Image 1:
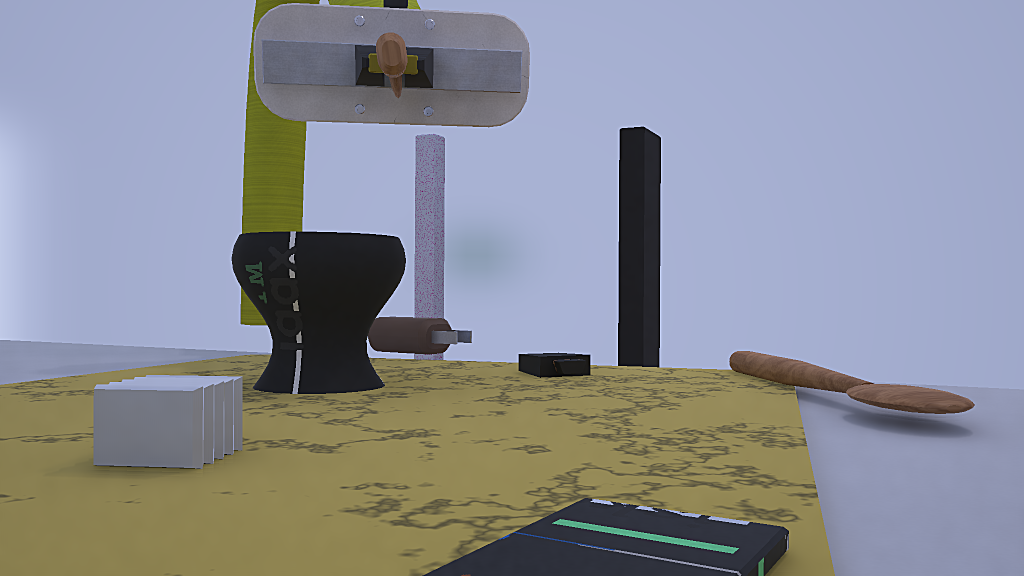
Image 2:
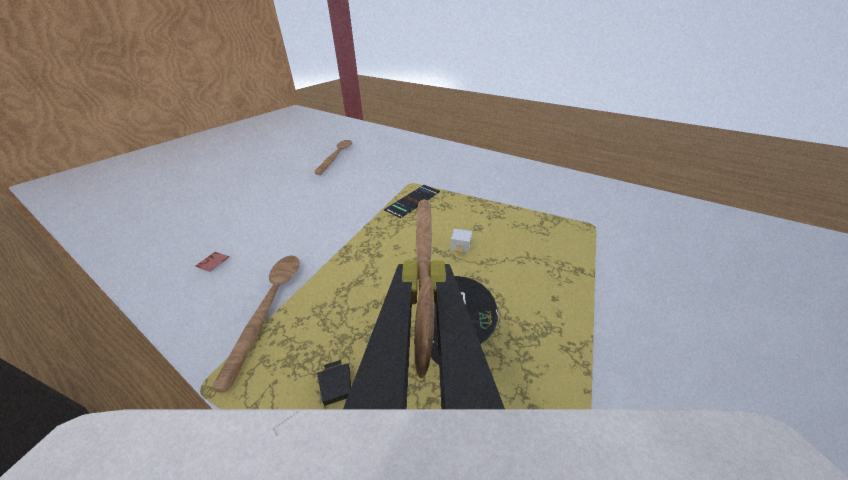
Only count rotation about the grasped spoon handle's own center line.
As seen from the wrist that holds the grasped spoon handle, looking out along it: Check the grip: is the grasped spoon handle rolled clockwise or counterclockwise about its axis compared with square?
clockwise

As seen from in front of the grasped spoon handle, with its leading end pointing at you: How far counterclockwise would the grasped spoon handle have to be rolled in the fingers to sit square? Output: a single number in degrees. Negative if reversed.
-8
